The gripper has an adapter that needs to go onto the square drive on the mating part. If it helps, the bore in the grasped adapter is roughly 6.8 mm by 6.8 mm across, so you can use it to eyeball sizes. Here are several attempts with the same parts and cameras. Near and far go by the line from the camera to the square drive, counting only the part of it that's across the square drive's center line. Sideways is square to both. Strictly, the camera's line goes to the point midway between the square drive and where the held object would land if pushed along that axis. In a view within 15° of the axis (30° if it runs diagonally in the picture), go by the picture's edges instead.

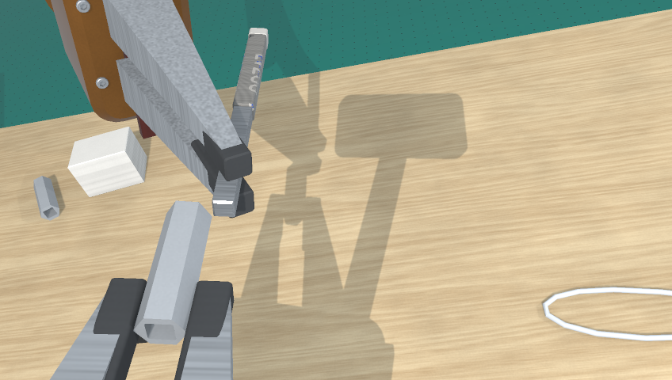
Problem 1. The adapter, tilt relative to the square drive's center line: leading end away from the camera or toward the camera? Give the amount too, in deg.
3° toward
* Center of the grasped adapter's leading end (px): [189, 214]
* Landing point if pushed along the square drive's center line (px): [191, 208]
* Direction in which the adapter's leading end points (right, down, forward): [0.00, -0.70, 0.71]

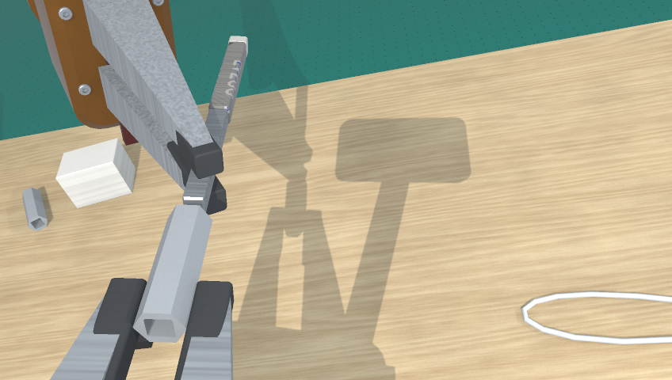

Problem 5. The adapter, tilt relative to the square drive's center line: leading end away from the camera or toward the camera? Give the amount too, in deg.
0°
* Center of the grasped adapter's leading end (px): [190, 218]
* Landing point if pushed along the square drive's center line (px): [193, 206]
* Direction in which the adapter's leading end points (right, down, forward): [-0.01, -0.64, 0.77]
